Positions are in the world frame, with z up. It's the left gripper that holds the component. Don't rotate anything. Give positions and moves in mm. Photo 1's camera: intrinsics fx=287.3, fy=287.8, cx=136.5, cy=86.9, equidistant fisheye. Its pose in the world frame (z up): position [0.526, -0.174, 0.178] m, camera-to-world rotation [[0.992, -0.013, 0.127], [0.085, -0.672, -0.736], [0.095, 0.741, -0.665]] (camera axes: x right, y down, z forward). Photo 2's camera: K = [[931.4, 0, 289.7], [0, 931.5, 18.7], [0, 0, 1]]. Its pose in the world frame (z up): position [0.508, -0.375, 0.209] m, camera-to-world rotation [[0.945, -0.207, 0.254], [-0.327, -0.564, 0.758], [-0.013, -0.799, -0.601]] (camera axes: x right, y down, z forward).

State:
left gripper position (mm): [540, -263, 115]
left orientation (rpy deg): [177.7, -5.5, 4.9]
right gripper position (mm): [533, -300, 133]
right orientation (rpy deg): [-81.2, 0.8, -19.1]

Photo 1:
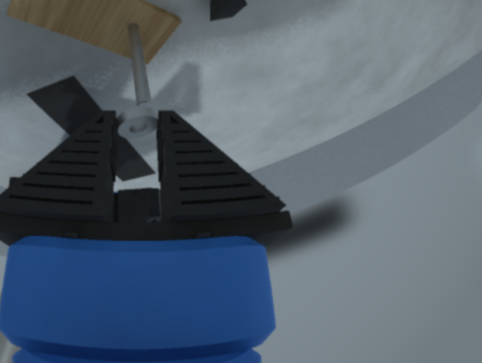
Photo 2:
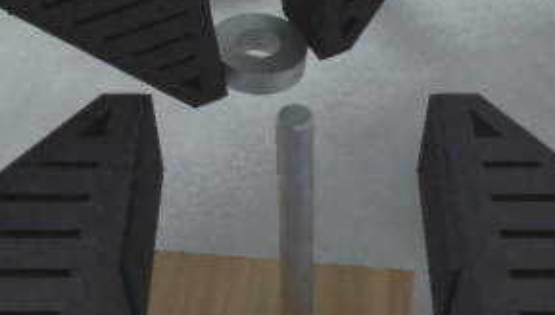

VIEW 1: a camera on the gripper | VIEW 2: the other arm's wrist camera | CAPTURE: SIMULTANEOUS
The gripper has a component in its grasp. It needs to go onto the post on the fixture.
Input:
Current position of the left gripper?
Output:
[540, -263, 115]
